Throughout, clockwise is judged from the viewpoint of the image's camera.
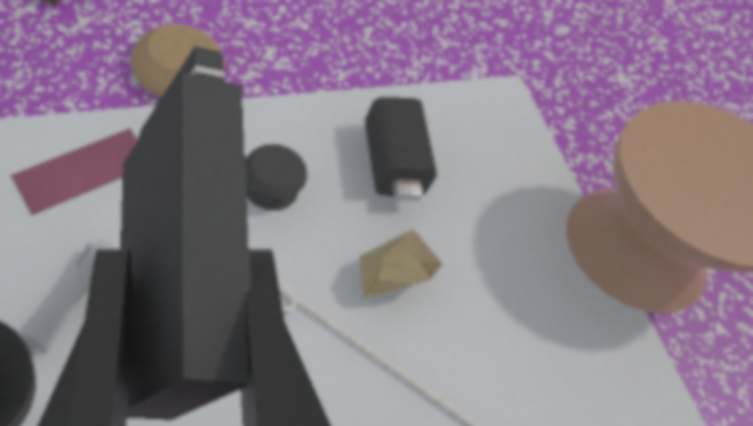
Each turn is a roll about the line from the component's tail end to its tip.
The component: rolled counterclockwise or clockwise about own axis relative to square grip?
clockwise
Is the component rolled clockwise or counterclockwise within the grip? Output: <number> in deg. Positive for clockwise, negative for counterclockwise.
20
